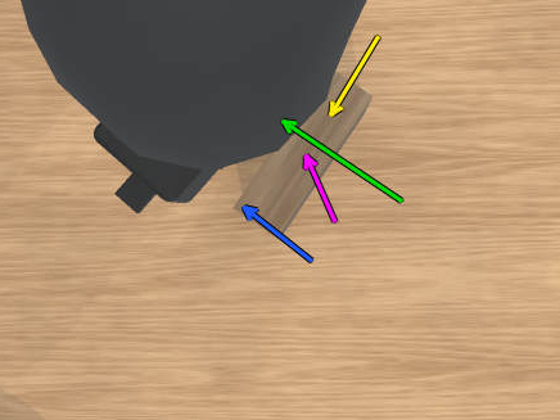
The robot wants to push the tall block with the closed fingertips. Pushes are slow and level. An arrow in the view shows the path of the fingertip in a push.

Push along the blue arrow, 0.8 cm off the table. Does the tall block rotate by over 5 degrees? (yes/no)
yes

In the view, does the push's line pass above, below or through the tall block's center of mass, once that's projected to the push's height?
Below it

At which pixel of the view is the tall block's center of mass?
(303, 157)

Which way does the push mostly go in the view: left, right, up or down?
left

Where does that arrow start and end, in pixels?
From (310, 260) to (244, 207)
